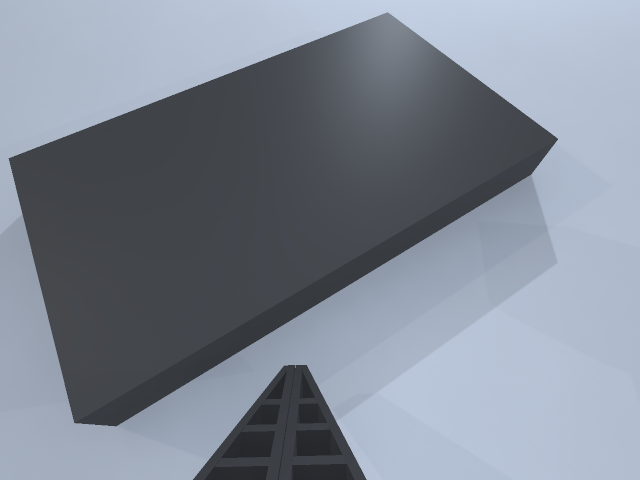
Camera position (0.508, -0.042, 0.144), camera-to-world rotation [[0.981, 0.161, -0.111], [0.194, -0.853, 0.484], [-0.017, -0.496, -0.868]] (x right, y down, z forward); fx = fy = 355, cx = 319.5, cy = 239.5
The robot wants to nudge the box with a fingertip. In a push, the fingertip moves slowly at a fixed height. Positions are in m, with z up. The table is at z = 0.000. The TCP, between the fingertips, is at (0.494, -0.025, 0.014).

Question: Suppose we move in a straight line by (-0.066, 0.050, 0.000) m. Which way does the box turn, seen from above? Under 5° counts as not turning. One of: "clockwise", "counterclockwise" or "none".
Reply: clockwise

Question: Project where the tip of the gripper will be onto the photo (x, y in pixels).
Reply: (174, 226)

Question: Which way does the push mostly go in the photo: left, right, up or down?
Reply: up

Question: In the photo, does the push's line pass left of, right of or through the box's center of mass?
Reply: Left of it
